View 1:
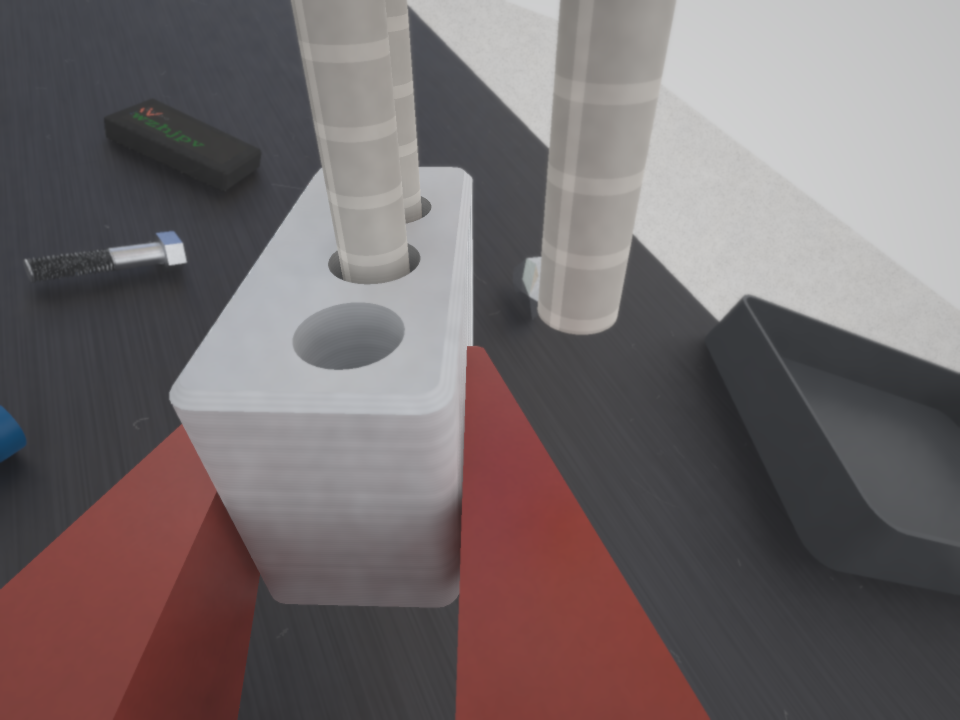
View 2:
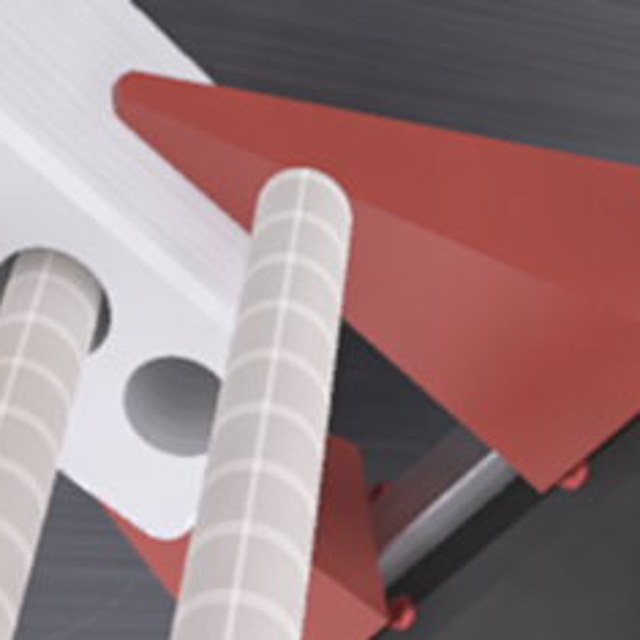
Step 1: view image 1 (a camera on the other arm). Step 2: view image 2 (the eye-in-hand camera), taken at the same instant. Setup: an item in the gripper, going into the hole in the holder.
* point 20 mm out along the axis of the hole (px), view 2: (158, 519)
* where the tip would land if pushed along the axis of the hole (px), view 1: (576, 315)
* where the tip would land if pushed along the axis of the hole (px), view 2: (304, 213)
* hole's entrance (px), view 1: (349, 333)
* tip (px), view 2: (304, 216)
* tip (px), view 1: (577, 310)
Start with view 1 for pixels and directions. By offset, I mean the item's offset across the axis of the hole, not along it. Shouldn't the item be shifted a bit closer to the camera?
Yes
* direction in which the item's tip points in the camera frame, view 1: [0.01, 0.77, 0.64]
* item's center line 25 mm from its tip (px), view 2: (281, 356)
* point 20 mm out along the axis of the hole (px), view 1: (315, 156)
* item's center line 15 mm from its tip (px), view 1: (593, 187)
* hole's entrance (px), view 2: (179, 408)
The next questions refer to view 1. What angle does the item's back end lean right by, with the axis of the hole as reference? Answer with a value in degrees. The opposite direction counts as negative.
-1
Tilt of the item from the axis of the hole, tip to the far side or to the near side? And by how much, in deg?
1 deg to the near side
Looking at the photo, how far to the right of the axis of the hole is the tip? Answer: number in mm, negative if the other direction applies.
+26.4
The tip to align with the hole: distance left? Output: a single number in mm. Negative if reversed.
+26.4
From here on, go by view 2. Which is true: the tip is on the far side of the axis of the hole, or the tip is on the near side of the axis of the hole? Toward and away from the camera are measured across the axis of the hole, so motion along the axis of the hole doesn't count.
near side
